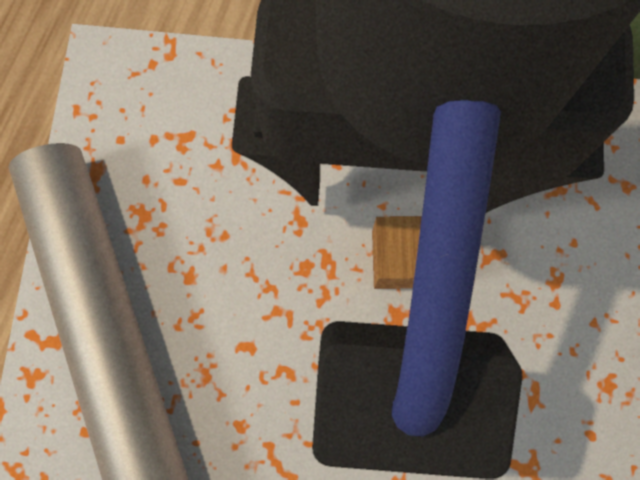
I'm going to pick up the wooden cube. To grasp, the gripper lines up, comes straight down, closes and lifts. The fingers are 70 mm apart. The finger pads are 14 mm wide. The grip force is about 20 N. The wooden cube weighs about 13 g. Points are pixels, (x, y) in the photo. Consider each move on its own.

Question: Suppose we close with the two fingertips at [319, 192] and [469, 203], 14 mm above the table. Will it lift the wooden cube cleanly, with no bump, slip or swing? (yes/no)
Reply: no

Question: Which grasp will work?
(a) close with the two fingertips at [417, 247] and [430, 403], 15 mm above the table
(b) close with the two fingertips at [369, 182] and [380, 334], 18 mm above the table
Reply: (b)

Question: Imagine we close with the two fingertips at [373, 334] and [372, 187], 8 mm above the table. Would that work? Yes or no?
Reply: Yes

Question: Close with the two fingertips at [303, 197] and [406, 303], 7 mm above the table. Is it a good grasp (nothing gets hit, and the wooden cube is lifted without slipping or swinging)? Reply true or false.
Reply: false

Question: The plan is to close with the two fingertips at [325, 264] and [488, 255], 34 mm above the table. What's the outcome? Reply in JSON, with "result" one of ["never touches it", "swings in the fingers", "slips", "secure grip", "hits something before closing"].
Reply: {"result": "never touches it"}

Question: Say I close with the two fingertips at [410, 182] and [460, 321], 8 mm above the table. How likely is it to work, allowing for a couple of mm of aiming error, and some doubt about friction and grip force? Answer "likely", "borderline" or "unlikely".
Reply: borderline
